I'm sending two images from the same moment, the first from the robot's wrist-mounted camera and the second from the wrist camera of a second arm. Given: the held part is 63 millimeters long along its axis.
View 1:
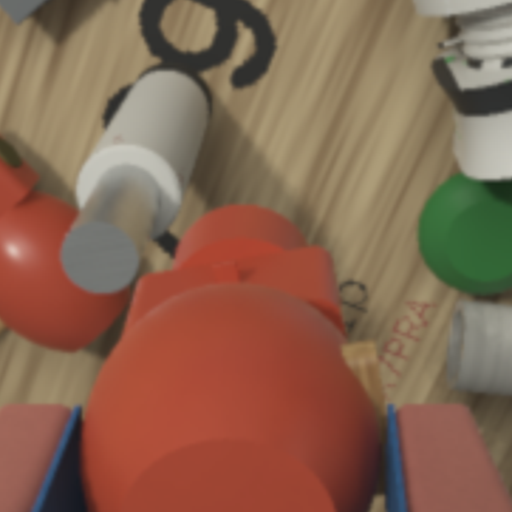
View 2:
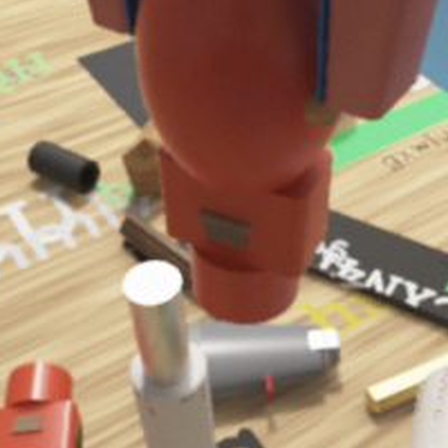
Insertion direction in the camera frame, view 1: [-0.04, -0.41, 0.91]
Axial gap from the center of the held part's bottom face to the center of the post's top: 10.2 mm
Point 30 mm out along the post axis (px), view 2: (131, 165)
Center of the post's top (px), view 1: (99, 258)
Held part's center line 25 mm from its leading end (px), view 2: (245, 179)

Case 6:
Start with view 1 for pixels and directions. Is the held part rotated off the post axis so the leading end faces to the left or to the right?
Left

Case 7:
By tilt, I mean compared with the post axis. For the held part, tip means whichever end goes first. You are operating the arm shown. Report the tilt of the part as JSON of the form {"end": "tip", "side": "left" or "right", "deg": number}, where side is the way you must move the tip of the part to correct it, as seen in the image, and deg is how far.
{"end": "tip", "side": "right", "deg": 1.6}
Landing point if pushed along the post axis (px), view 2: (247, 320)

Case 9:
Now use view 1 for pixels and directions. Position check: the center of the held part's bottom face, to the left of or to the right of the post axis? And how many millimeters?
Right, 20.1 mm

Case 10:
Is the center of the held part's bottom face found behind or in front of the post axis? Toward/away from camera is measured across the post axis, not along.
In front

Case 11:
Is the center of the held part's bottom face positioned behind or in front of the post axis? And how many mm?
In front, 9.2 mm
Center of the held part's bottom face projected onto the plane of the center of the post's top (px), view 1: (248, 243)
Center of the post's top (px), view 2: (152, 282)
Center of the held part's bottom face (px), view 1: (244, 270)
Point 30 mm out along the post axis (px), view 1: (57, 348)
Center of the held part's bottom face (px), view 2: (246, 284)
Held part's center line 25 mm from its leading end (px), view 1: (239, 347)
